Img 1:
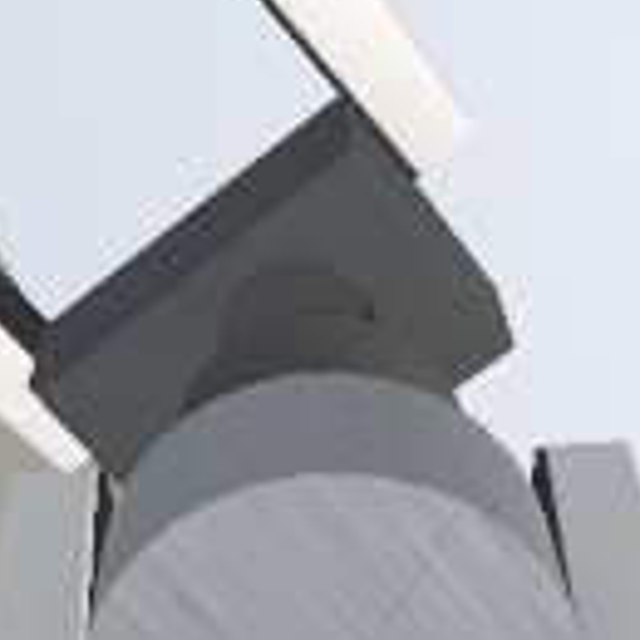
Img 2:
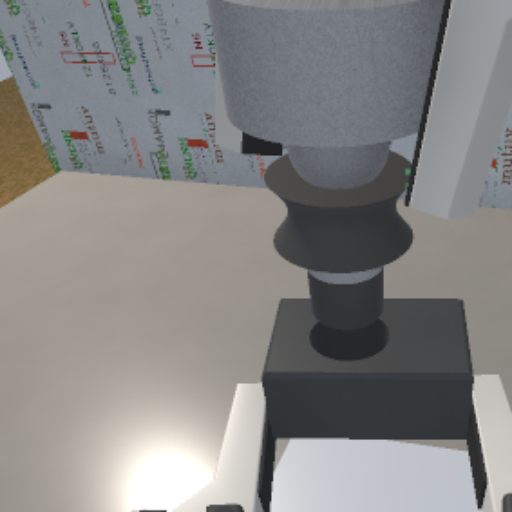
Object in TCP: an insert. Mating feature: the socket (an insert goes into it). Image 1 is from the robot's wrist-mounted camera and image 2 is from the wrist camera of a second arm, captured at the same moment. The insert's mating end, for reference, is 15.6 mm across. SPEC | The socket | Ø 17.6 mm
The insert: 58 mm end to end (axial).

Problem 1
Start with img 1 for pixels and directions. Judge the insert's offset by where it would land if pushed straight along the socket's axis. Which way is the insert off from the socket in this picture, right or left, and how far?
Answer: Right, 2 mm

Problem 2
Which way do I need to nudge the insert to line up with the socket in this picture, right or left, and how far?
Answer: Left, 2 mm

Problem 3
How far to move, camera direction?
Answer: 2 mm toward the camera.

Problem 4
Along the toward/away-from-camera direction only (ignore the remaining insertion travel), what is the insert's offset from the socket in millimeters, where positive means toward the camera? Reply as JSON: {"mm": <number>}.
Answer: {"mm": -2}
